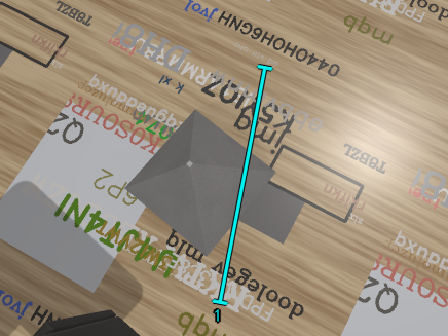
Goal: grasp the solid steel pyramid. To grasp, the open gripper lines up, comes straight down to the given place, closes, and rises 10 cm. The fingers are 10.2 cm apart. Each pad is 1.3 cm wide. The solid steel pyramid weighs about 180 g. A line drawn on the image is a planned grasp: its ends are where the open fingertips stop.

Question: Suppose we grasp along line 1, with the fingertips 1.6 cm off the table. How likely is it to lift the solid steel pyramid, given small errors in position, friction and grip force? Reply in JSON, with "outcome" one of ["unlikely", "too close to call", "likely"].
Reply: {"outcome": "unlikely"}
